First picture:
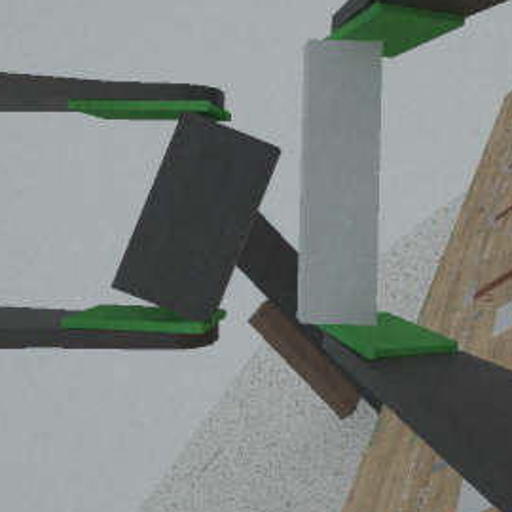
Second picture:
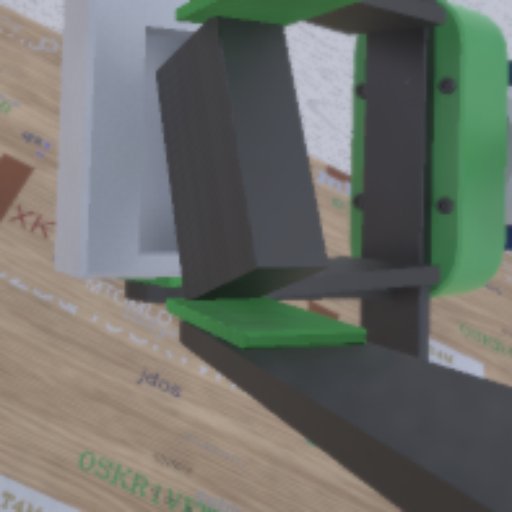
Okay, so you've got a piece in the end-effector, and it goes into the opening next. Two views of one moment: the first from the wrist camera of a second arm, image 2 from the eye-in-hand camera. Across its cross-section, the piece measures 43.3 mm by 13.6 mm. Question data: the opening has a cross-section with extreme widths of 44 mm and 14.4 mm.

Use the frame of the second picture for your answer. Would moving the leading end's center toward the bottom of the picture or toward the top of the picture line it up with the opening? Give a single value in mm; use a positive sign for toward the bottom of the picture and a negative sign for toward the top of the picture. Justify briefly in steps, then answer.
Leading end at (201, 183), opening at (175, 141)
Gap along the axis ≈ 13.0 mm
Pushed straight in, it lands at (172, 182)
Its miss has a component of 40.9 px toward the bottom of the picture
Scale that way ≈ 5.12 px/mm
Offset = 40.9 / 5.12 = 8.0 mm
=> -8.0
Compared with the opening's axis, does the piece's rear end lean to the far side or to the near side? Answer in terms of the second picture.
Far side
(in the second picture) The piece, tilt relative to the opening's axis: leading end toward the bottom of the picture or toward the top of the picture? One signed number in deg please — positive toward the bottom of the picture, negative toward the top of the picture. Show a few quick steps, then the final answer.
Leading end at (201, 183)
20 mm back along its center line: (259, 142)
If it were straight, that would be at (256, 186)
The difference has a component of 42.9 px toward the top of the picture
At about 6.2 px/mm, that's 42.9 / 6.2 = 6.9 mm
Its rear end leans asin(6.9 / 20) = 20° that way, so its leading end points toward the bottom of the picture
=> 20
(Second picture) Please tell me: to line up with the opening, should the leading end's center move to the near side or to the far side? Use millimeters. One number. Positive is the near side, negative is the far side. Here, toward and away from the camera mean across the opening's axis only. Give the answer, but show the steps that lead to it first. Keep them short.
The second picture: leading end at (201, 183), opening at (175, 141)
The first picture: leading end at (247, 233), opening at (302, 201)
Let g be the gap along the axis, d the offset away from the second picture's camera, and s the offset downward in the second picture
s ≈ 8.0 mm
In the second picture it looks 4.2 mm out along the axis: 0.42 g + 0.91 d - 0.05 s = 4.2
In the first picture it looks 13.0 mm out along the axis: 1.0 g + 0.06 d = 13.0
Solving: g = 13.1 mm, d = -1.0 mm
=> -1.0
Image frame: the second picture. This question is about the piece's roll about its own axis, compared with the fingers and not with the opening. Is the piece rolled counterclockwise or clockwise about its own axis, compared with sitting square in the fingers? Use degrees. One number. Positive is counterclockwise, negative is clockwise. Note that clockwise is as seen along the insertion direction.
-1
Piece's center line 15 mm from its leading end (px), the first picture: (187, 210)
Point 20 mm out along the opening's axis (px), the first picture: (218, 199)
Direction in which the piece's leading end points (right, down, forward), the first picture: [0.93, 0.37, 0.06]
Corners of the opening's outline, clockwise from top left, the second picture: (145, 26), (211, 33), (205, 254), (138, 254)
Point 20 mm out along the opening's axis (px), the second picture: (223, 138)
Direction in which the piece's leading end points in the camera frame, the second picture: [-0.45, 0.37, 0.81]
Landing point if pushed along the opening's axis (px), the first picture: (301, 235)
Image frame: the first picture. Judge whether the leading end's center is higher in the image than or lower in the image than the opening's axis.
Lower
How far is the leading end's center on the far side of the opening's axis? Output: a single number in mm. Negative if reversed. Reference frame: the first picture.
0.7
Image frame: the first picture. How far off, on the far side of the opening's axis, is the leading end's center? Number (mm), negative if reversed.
0.7
